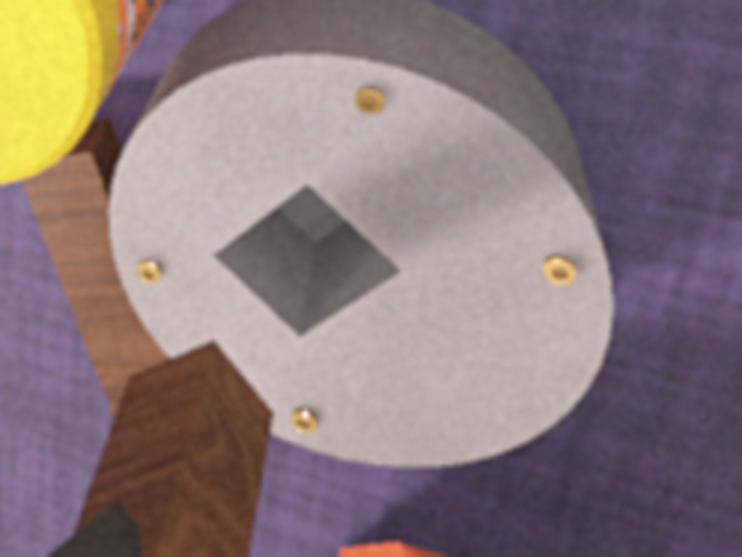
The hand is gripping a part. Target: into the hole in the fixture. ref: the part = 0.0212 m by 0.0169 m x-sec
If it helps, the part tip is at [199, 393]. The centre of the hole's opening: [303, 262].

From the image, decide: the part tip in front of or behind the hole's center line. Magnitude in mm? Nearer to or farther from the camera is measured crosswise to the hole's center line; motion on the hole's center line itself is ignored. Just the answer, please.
behind, 15 mm
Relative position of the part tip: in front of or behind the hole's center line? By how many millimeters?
behind, 15 mm
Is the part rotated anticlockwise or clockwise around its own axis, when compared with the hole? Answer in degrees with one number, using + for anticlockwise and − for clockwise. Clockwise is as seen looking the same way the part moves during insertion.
-9
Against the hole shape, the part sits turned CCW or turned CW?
CW
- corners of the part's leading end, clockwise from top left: [129, 375], [214, 339], [274, 412], [185, 444]
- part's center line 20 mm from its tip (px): [175, 481]
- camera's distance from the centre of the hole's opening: 22.3 cm
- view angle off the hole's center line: 37°
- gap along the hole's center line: 28 mm
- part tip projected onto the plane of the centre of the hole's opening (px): [226, 295]
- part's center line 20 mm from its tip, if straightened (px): [175, 480]
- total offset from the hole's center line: 20 mm
